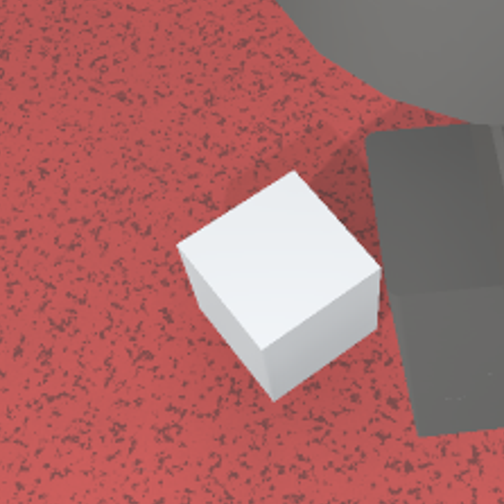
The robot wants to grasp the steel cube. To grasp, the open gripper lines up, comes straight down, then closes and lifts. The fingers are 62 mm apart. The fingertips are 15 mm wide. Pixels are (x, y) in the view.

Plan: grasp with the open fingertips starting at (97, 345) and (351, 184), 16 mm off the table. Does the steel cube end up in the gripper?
Yes.
